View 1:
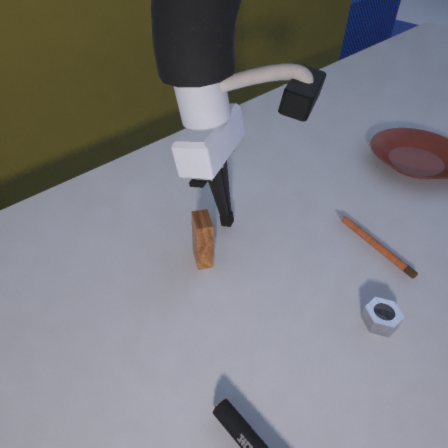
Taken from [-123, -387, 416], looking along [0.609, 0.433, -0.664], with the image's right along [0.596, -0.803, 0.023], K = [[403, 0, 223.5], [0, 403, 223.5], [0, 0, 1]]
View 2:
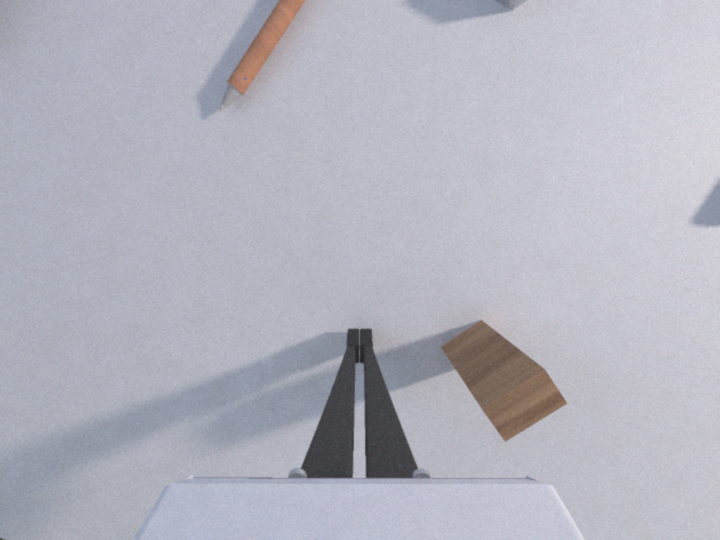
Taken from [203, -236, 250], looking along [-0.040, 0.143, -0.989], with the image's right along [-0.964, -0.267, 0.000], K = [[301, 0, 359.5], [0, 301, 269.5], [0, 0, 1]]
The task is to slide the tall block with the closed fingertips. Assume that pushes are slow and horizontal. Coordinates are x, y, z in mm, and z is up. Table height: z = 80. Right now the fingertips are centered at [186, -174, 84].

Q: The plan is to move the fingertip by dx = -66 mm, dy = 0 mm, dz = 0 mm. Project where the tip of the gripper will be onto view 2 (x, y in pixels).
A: [468, 366]

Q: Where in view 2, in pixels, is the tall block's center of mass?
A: [491, 369]

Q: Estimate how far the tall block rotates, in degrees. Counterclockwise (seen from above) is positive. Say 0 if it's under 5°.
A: 37
